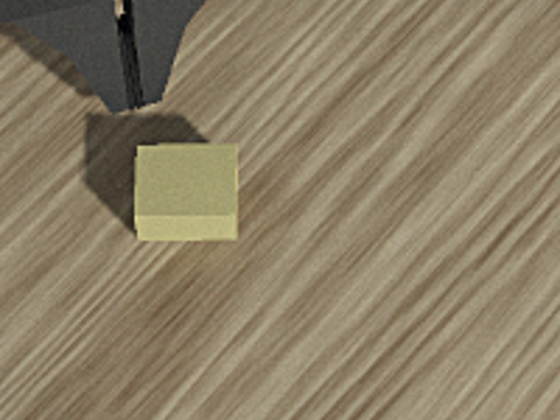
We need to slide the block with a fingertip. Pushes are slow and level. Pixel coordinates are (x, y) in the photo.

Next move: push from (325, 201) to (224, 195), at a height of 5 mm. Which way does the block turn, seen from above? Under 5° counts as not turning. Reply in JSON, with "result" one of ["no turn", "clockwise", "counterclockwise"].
{"result": "no turn"}

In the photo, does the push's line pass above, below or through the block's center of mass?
Through it

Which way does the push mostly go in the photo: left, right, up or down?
left
